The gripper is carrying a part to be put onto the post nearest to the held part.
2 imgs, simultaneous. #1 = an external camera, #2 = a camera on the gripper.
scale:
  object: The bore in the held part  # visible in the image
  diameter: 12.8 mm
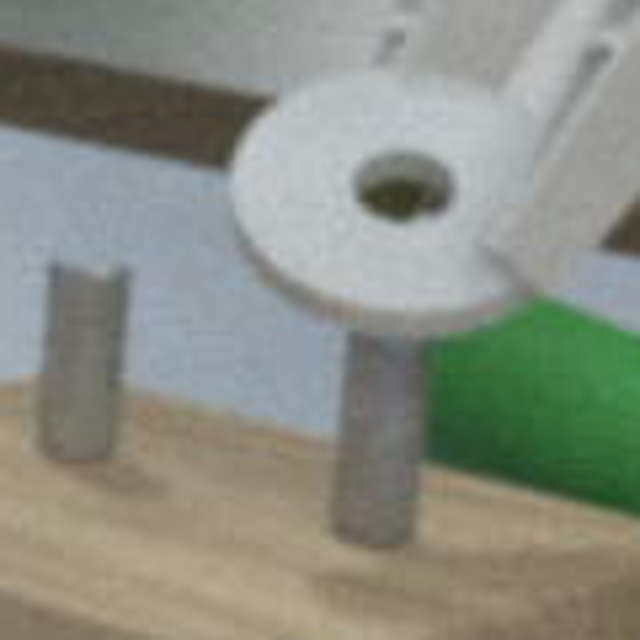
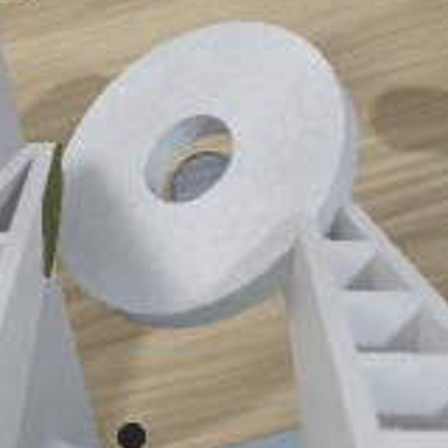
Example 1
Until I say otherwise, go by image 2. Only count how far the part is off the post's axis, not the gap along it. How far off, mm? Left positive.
-1 mm
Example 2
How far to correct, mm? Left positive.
1 mm
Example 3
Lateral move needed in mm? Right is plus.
-1 mm
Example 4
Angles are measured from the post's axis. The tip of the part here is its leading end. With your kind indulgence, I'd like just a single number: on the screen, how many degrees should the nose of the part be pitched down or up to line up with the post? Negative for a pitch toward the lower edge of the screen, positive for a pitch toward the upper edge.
+22°
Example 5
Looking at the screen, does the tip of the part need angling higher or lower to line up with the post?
Higher
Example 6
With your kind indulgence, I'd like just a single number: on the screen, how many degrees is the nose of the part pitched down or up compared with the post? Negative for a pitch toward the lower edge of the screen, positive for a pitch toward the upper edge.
-22°
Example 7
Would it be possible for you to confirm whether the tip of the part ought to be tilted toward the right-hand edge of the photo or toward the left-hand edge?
It ought to be tilted toward the left-hand edge.
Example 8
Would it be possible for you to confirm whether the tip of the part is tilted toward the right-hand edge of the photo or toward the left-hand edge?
It is tilted toward the right-hand edge.
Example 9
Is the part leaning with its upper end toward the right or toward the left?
Its upper end is leaning toward the left.
